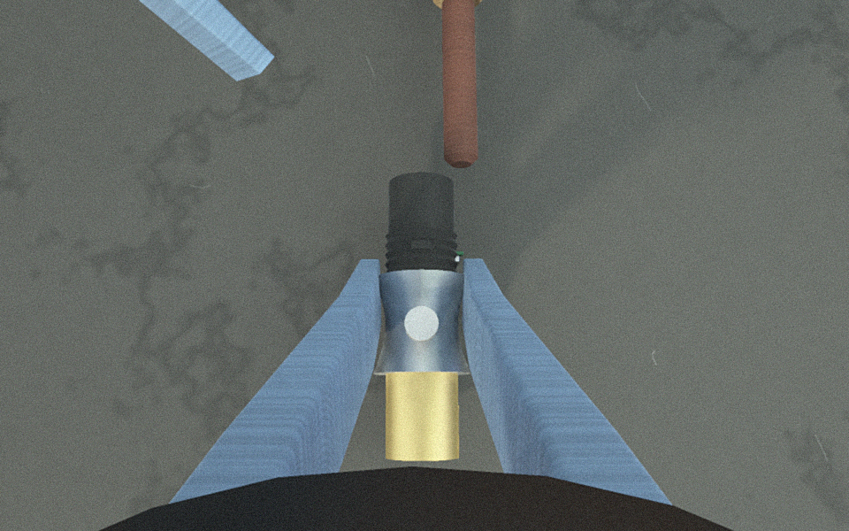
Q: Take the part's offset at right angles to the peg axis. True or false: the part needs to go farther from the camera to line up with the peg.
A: True

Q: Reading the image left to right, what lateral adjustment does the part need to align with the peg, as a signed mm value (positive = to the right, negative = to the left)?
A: +10.4 mm

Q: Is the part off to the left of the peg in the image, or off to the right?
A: It's off to the left.

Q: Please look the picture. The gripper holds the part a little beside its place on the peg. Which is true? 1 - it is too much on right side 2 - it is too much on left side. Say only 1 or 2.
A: 2
